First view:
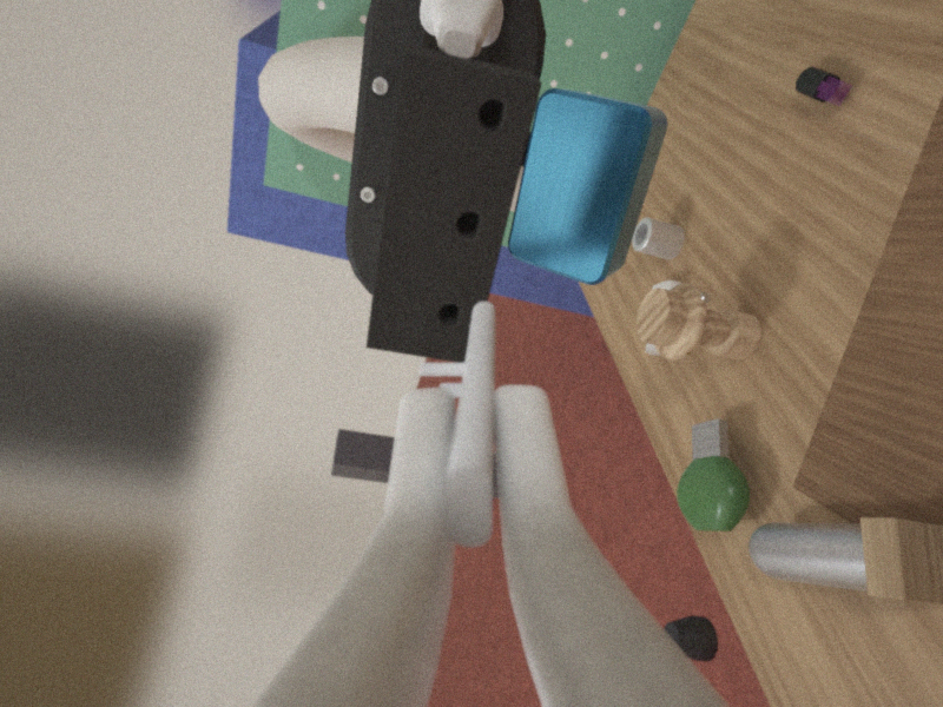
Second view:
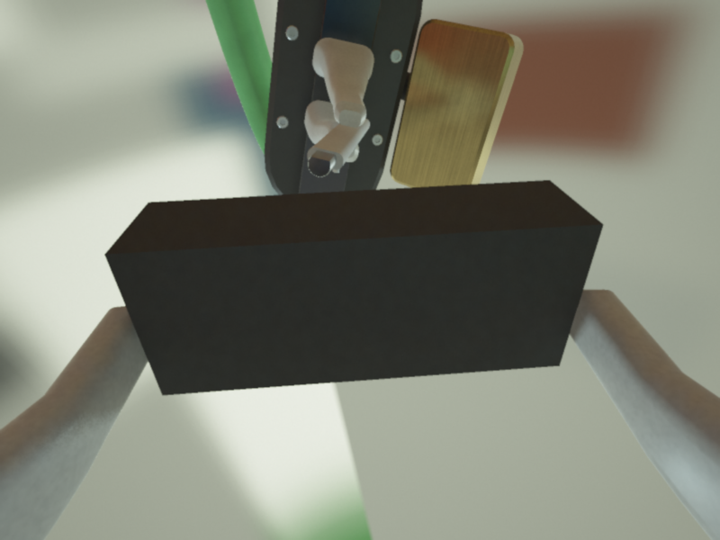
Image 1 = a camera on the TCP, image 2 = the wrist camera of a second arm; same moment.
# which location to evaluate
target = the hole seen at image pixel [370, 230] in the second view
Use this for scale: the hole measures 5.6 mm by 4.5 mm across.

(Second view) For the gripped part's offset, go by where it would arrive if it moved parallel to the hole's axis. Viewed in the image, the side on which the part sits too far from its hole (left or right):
Left
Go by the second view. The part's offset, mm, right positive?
-8 mm
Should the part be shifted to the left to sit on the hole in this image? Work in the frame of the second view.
No
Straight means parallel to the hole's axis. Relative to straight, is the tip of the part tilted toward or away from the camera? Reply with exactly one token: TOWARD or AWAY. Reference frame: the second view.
TOWARD
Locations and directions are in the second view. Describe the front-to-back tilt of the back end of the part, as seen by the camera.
Leaning away from the camera
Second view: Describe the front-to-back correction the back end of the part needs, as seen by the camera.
Leaning toward the camera
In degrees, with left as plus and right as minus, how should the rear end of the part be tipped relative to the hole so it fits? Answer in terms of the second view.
+11°
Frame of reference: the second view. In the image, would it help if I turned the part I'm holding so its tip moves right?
Yes
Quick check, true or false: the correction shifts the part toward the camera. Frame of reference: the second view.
False
